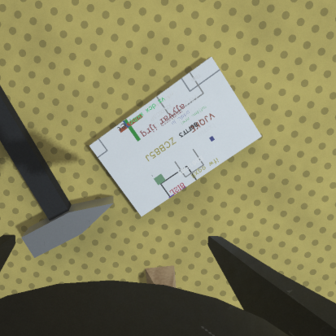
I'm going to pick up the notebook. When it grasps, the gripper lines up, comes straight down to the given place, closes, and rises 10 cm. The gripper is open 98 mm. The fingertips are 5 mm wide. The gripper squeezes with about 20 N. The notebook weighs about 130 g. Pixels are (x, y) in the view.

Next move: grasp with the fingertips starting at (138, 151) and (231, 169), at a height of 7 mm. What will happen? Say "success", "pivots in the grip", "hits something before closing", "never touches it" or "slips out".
hits something before closing
